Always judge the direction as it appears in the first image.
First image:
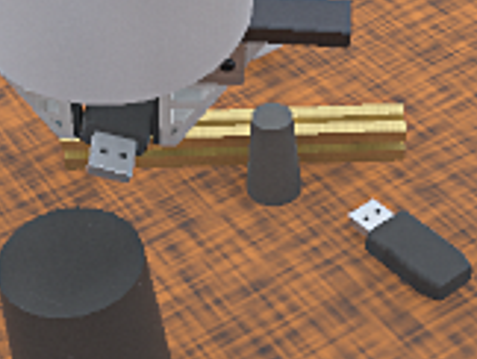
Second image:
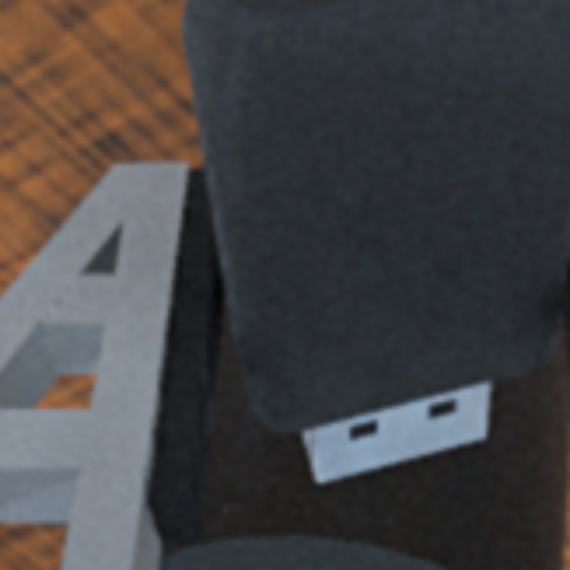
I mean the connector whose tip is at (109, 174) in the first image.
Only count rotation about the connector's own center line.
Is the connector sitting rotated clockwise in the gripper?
yes
